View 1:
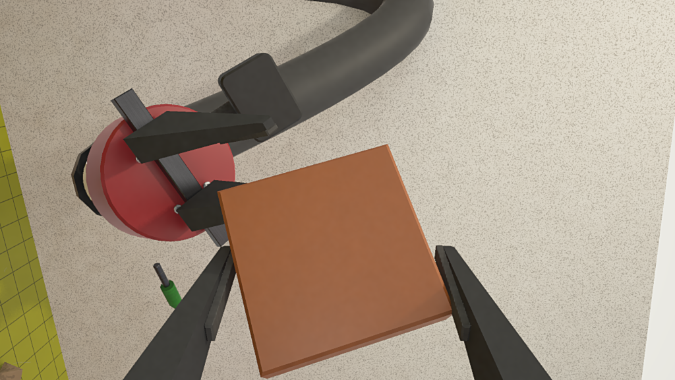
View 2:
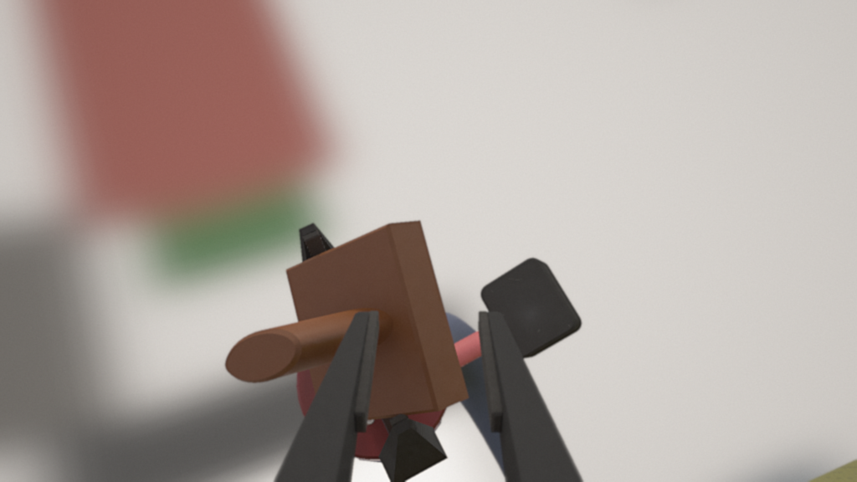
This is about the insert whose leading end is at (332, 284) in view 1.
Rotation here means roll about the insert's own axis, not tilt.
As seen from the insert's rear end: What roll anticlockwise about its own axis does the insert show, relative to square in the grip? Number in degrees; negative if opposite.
+17
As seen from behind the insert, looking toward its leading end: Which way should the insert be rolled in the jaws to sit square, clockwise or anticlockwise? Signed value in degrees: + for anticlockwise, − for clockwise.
-17
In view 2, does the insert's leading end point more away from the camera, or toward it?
Toward
